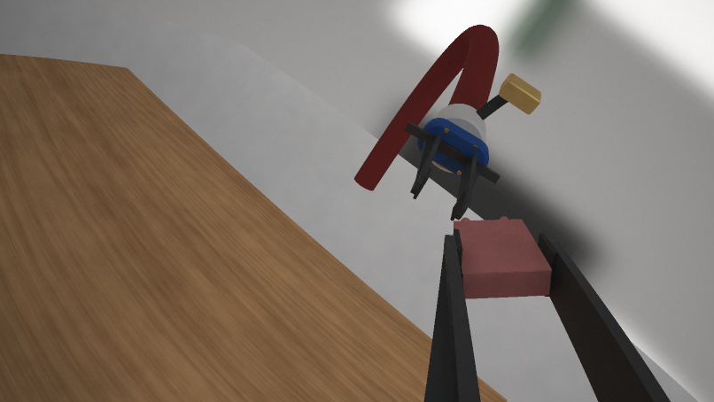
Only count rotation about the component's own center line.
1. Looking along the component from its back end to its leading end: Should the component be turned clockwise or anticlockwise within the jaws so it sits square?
clockwise
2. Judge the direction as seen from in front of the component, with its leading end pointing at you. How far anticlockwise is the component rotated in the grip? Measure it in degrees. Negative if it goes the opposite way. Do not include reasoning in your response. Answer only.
-5
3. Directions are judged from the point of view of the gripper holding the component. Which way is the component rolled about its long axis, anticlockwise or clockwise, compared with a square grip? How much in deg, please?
anticlockwise, 5°
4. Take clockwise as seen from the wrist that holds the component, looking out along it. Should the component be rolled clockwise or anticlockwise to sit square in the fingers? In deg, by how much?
clockwise, 5°
